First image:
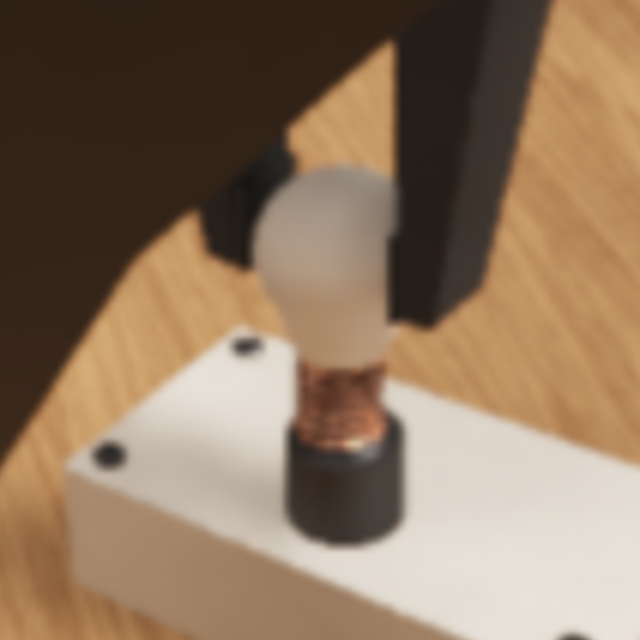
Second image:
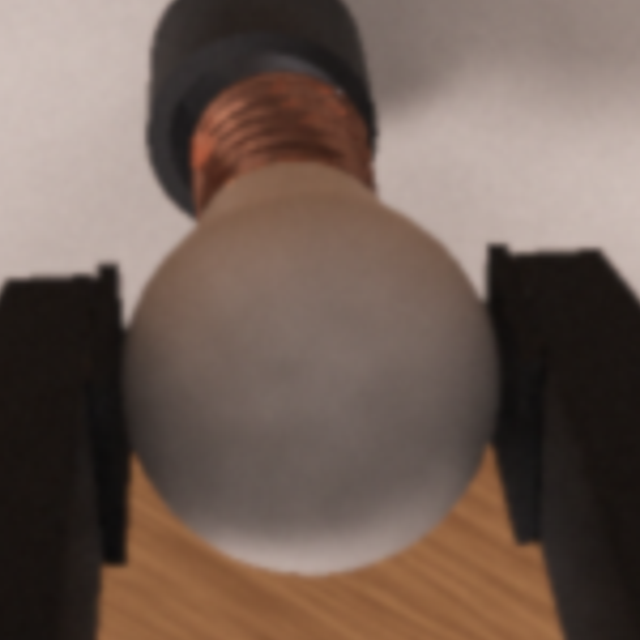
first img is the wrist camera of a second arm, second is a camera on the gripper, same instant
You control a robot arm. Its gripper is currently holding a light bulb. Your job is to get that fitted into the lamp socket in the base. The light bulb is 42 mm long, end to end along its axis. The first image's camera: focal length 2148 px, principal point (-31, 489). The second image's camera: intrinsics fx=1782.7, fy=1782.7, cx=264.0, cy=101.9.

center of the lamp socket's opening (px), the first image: (345, 433)
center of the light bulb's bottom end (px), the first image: (337, 426)
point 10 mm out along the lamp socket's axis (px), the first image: (344, 378)
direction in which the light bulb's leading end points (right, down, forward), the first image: [0.08, 0.84, 0.54]
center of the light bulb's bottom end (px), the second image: (279, 142)
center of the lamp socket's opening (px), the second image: (262, 138)
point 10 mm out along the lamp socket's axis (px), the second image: (267, 199)
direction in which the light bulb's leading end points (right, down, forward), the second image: [-0.06, -0.50, 0.86]
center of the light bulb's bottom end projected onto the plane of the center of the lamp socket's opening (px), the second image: (279, 138)
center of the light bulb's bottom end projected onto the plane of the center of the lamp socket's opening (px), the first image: (337, 430)
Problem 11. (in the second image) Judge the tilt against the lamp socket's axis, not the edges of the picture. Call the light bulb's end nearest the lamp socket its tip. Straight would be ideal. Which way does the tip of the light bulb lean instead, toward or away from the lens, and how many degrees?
Toward the lens, 4°
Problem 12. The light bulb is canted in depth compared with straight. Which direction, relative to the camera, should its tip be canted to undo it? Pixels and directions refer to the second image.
Away from the camera
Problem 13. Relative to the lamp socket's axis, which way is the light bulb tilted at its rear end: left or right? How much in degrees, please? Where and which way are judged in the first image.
right, 1 degree
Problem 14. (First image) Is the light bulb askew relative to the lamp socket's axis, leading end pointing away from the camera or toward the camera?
toward
